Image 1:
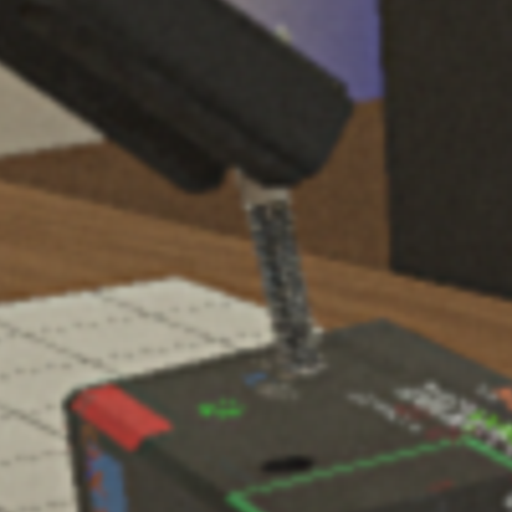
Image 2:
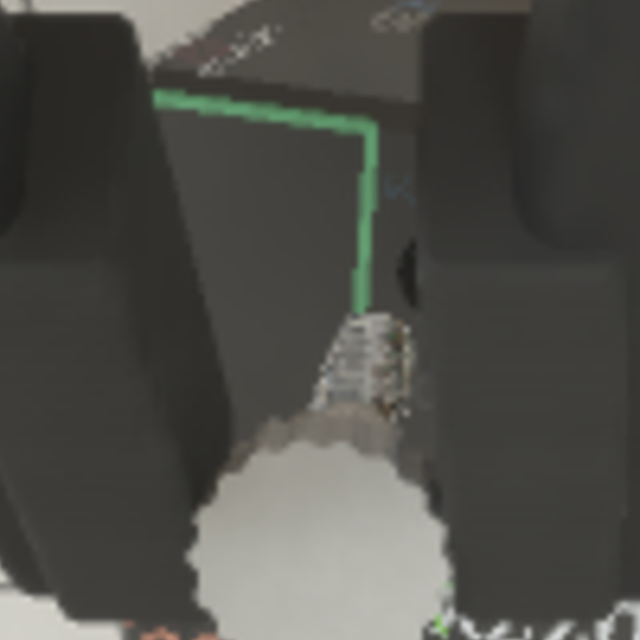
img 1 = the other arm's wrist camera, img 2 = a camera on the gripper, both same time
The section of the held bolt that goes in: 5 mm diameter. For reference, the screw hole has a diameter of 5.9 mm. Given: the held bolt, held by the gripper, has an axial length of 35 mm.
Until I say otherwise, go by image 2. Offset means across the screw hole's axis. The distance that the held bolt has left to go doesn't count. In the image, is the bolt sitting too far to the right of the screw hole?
No
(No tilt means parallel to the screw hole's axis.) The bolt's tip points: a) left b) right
a
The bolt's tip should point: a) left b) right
b
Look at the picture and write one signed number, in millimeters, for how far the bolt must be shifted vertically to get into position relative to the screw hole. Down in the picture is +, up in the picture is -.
-2.0 mm
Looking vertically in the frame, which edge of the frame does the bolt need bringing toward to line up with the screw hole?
The top edge
